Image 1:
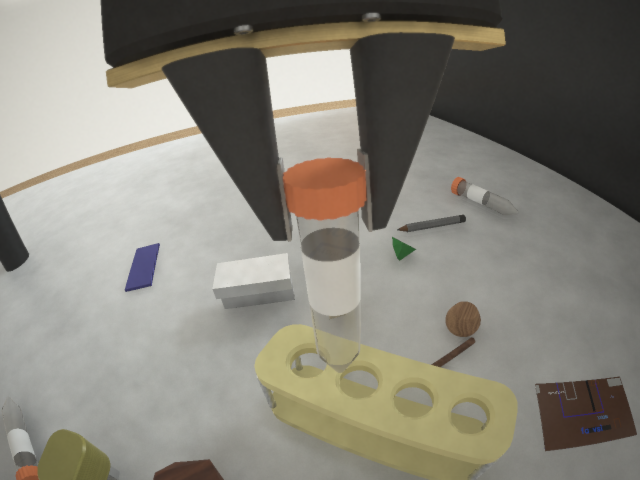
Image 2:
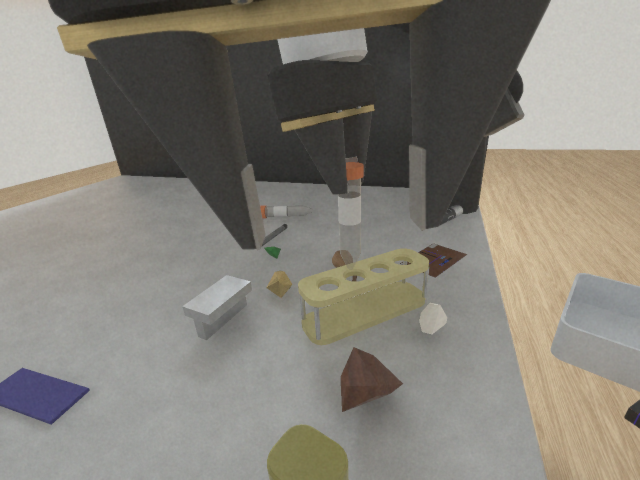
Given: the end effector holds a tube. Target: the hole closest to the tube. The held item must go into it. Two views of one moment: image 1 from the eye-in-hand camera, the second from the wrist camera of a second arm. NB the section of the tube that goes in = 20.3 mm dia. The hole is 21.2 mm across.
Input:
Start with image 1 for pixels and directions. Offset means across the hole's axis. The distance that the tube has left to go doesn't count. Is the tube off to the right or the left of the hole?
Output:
It's off to the left.
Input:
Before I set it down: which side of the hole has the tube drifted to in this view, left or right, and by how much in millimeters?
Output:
Left, 9.5 millimeters
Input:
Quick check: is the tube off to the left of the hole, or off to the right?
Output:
It's off to the left.
